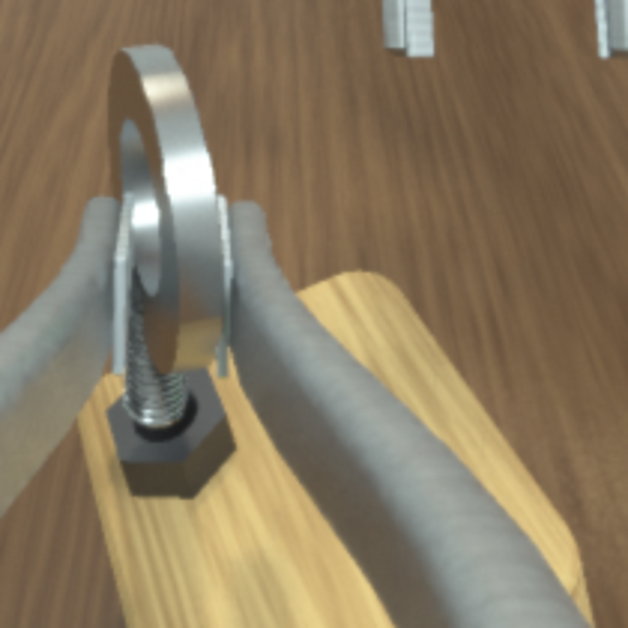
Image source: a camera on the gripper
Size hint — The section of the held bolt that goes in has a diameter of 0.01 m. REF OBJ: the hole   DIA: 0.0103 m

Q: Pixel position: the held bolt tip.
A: x=155, y=400
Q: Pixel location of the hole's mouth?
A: x=164, y=412
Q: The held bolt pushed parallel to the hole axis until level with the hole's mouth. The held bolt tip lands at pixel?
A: x=166, y=434
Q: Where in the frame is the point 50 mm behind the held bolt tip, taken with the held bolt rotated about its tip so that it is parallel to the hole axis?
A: x=66, y=124
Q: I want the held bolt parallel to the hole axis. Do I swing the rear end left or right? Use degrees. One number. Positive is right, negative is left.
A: -14
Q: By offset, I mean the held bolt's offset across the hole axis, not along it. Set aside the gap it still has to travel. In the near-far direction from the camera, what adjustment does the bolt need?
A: Move it farther from the camera.
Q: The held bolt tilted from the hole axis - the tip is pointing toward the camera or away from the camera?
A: Away
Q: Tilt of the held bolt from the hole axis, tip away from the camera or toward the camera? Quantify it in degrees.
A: Away, 8°
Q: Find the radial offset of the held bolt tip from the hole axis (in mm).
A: 4 mm
